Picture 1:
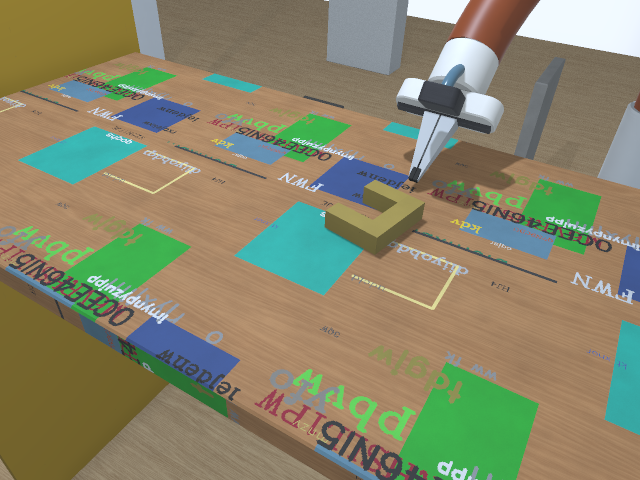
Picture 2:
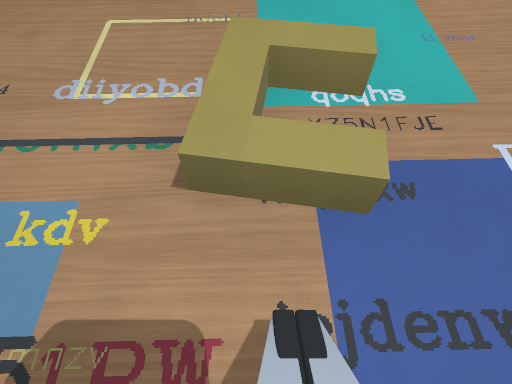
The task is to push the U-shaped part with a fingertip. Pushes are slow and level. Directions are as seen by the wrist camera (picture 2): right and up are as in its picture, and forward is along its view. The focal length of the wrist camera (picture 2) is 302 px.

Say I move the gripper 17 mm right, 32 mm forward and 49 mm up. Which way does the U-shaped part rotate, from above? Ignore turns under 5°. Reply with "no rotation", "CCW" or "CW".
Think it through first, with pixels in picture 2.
The push goes from (293, 321) to (329, 156).
In picture 2, it goes mostly up.
The center of mass is at (277, 100).
The push's line passes right of the center of mass.
Pushing up, right of the center of mass, turns it counterclockwise.
Answer: CCW
